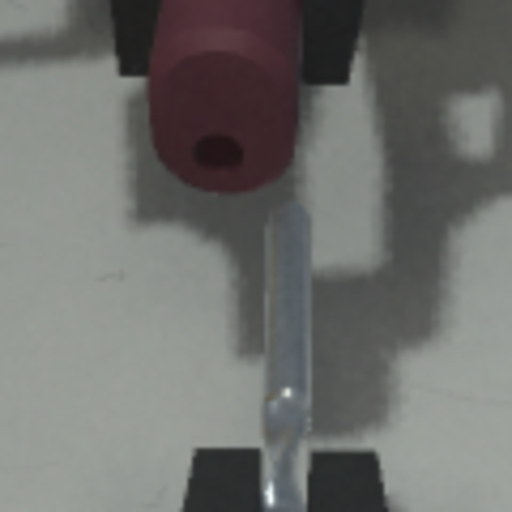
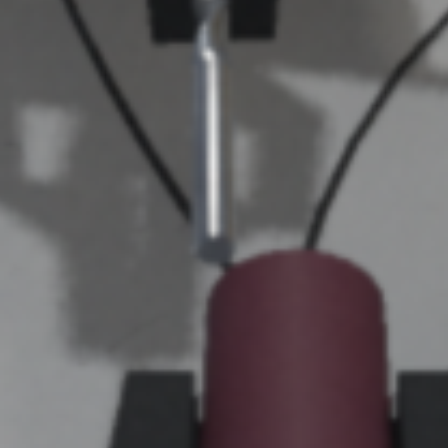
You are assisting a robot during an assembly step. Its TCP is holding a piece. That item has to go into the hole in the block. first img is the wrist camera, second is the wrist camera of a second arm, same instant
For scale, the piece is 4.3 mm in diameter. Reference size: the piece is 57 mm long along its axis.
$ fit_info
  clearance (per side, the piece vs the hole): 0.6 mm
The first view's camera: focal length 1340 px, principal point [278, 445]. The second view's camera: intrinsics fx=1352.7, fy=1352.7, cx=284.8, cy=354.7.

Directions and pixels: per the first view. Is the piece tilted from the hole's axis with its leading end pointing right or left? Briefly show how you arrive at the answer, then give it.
Leading end at [289, 216]
30 mm back along its center line: [285, 449]
If it were straight, that would be at [270, 459]
The difference has a component of 13.6 px right
At about 11.68 px/mm, that's 13.6 / 11.68 = 1.2 mm
Its tail end leans asin(1.2 / 30) = 2° that way, so its leading end points left
Answer: Left
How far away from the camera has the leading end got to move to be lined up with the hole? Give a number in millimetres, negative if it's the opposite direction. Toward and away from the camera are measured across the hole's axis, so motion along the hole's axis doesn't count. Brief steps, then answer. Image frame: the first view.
The first view: leading end at [289, 216], hole at [218, 154]
The second view: leading end at [214, 253], hole at [300, 350]
Let g be the gap along the axis, d the offset away from the first view's camera, and s the offset to the right in the first view
s ≈ 7.9 mm
In the first view it looks 4.9 mm out along the axis: 0.66 g + 0.75 d - 0.03 s = 4.9
In the second view it looks 9.3 mm out along the axis: 0.76 g - 0.64 d - 0.05 s = 9.3
Solving: g = 10.6 mm, d = -2.5 mm
Answer: 2.5
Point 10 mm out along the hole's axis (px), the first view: [209, 221]
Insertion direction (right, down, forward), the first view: [0.06, -0.80, 0.60]
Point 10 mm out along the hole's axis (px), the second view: [300, 270]
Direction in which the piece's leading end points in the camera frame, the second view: [0.04, 0.80, -0.60]
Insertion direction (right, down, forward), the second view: [0.00, 0.77, -0.64]
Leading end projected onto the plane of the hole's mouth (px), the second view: [210, 338]
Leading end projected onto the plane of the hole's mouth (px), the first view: [294, 145]
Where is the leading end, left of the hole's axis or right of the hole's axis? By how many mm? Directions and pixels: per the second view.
8.1 mm left
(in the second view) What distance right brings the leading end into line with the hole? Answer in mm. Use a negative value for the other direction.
8.1
